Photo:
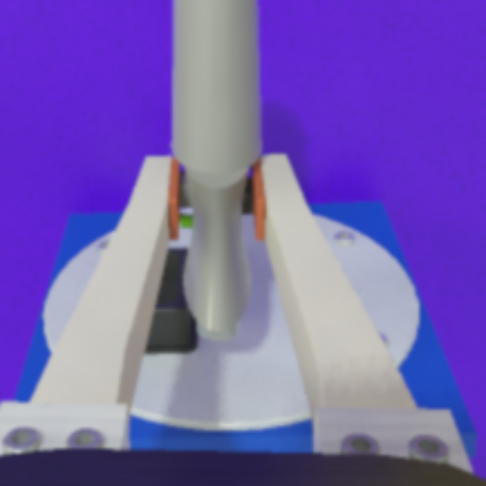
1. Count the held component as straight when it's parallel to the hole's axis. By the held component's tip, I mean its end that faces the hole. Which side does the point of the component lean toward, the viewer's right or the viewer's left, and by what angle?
The viewer's left, 3°
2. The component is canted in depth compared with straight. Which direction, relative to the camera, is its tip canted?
Toward the camera
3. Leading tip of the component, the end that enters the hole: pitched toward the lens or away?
Toward the lens
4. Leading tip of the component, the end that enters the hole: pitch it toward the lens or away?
Away
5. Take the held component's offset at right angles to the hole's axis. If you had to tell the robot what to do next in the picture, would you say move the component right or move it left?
I'd say move it left.
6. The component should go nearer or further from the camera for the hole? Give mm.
Further, 26.1 mm.
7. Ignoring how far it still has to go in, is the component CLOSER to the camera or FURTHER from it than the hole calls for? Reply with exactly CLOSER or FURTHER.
CLOSER
